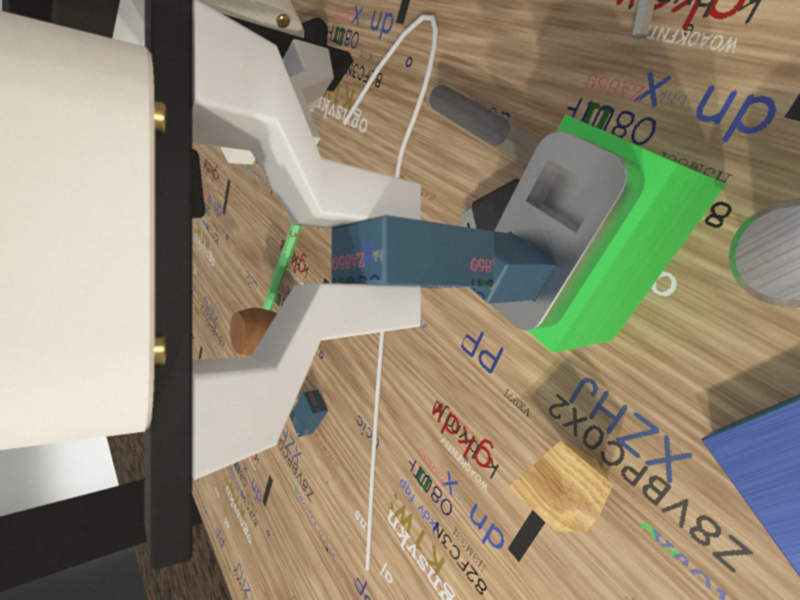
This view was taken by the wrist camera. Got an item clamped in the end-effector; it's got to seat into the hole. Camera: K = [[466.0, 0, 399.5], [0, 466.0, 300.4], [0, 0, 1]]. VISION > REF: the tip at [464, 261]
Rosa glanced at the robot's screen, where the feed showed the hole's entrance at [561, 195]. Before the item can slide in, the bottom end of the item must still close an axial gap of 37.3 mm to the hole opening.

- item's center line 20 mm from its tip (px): [402, 256]
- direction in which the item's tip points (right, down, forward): [0.77, 0.00, 0.64]
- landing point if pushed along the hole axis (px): [546, 263]

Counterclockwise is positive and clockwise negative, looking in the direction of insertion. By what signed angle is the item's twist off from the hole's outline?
+35°

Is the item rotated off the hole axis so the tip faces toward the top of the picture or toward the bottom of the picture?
down

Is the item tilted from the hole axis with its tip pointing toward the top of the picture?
no

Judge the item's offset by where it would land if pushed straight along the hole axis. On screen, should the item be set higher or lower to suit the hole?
higher

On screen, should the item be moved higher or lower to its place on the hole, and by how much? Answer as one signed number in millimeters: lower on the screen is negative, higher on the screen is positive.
+20.1 mm

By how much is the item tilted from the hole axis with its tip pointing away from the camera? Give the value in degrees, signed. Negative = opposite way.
-2

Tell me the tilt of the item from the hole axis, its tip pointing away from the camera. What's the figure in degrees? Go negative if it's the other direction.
-2

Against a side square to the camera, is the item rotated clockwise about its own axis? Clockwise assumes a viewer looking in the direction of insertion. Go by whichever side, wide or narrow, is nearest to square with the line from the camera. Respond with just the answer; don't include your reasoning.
no
